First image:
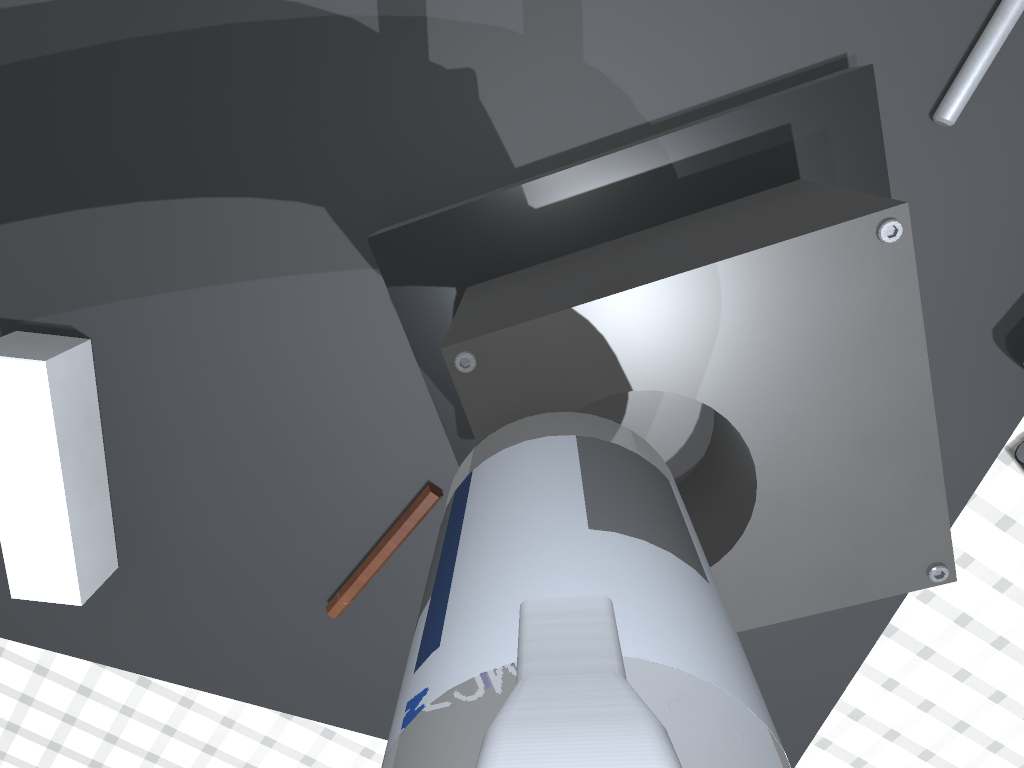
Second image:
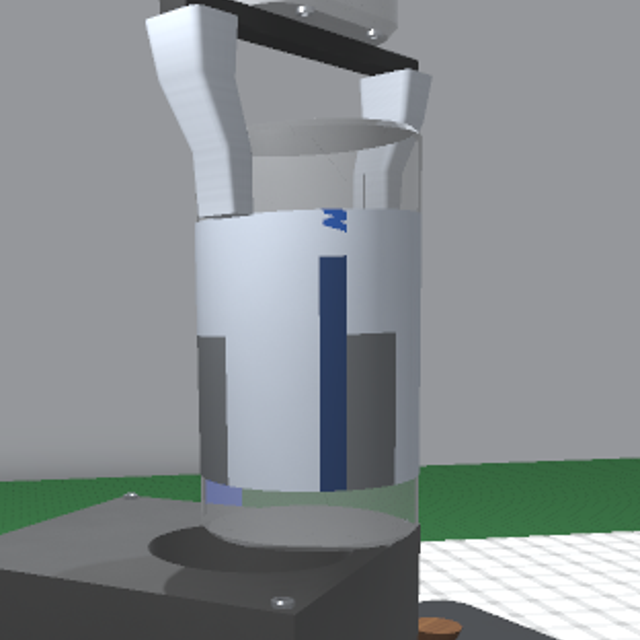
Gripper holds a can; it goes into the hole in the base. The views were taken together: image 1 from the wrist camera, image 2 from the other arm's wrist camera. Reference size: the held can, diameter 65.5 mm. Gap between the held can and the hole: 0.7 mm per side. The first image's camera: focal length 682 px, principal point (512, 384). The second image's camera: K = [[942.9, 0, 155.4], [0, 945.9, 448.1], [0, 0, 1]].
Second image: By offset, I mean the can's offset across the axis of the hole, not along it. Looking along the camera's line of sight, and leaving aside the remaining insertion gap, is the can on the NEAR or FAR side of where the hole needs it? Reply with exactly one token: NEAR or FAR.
NEAR

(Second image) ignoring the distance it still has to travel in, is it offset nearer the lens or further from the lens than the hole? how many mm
nearer the lens, 14.6 mm

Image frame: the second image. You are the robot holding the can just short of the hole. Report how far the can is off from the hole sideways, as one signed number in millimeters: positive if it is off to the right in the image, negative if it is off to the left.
+18.4 mm

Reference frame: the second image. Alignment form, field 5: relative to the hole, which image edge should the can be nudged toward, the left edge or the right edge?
Left edge
